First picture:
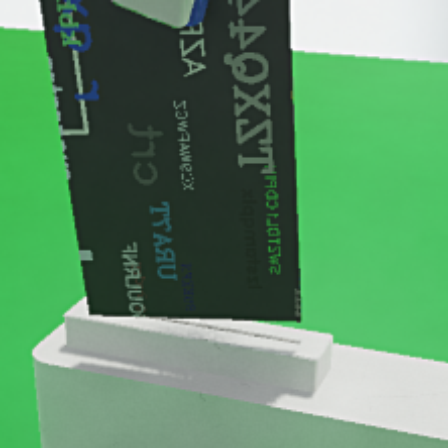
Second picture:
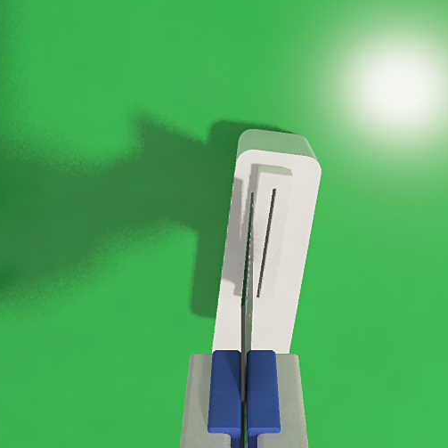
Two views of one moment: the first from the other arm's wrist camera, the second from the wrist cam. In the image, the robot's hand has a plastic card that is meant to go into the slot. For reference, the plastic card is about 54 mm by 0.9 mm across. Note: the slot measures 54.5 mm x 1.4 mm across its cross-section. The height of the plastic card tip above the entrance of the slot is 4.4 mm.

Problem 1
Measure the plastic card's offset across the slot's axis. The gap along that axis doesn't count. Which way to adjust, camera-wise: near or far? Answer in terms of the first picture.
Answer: Far.
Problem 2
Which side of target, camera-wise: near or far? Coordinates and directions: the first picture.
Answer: Near.
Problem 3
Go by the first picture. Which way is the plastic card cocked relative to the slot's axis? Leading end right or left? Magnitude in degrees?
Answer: 5° right
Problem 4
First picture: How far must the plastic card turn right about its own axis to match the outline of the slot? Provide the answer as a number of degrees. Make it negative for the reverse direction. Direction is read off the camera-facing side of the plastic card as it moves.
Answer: -7
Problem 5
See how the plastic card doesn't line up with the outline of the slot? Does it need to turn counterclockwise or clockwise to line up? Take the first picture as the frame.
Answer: clockwise
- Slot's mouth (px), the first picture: [196, 324]
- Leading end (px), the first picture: [193, 318]
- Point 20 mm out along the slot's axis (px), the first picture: [196, 248]
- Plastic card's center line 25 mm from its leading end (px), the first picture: [183, 220]
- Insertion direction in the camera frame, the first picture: [-0.02, 0.83, 0.55]
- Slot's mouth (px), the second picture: [265, 245]
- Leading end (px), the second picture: [252, 251]
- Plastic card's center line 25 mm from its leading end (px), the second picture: [250, 280]
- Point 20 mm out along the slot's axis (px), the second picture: [267, 270]
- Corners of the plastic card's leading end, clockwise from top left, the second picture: [251, 195], [253, 195], [252, 305], [250, 305]
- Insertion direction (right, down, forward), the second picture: [0.02, -0.24, 0.97]
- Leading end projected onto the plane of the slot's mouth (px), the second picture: [252, 246]
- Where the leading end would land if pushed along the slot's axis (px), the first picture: [193, 335]
